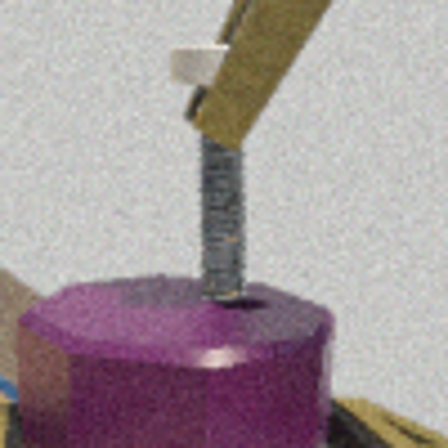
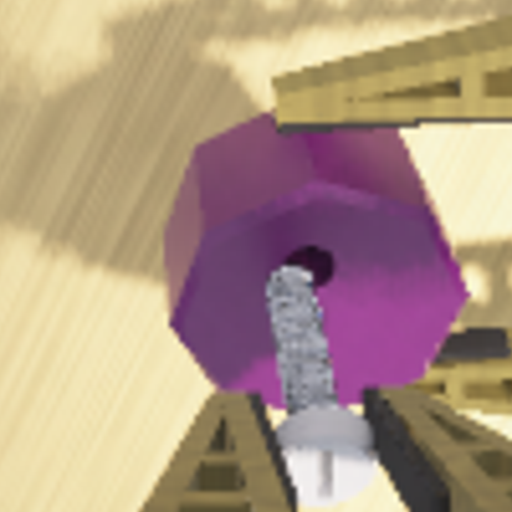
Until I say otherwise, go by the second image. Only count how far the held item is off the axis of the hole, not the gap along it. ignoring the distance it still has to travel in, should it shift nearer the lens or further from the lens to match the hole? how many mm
nearer the lens, 1 mm
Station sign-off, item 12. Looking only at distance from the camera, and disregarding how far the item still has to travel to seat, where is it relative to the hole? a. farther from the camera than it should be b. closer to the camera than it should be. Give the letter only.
a
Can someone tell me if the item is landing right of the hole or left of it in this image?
It's landing left of it.
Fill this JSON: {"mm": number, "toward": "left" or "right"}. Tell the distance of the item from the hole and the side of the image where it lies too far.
{"mm": 3, "toward": "left"}
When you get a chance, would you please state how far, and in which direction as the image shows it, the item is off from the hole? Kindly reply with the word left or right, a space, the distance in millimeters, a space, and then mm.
left 3 mm
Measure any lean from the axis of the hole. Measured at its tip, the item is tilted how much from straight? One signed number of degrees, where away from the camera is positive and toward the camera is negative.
-2.3°
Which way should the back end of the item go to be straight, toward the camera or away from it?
Toward the camera, by 2.3°.
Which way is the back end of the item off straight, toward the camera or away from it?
Away from the camera, by 2.3°.
